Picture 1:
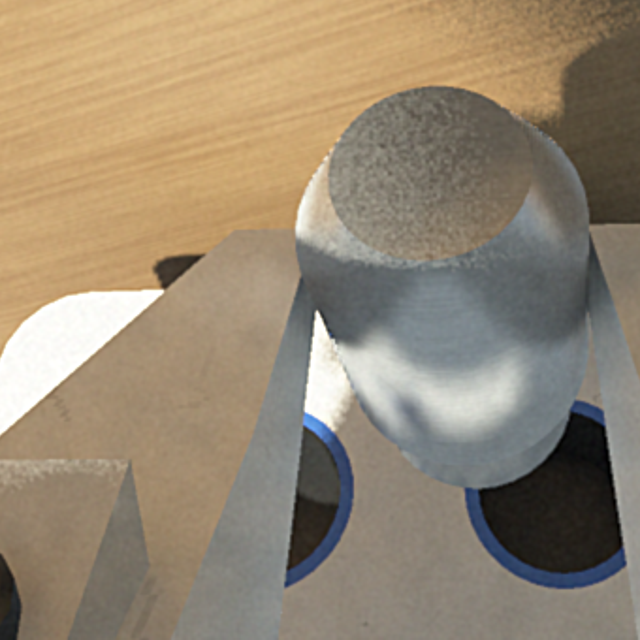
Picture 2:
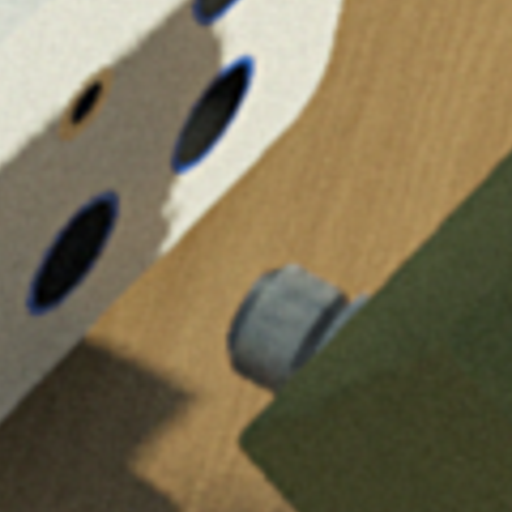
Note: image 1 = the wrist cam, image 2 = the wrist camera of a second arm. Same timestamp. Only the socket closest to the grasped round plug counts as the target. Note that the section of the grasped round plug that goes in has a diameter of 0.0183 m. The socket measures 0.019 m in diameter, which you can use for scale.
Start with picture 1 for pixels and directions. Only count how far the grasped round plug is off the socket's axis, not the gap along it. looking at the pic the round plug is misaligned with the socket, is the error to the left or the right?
to the left
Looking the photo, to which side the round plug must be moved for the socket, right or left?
Right
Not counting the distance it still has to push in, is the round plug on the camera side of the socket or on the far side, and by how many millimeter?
On the camera side, 1.0 mm.
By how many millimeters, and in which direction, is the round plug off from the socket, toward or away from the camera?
1.0 mm toward the camera
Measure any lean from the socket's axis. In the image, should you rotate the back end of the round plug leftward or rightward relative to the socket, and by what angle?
Rightward, 3°
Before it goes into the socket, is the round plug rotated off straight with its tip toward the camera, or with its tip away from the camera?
It's rotated with its tip away from the camera.
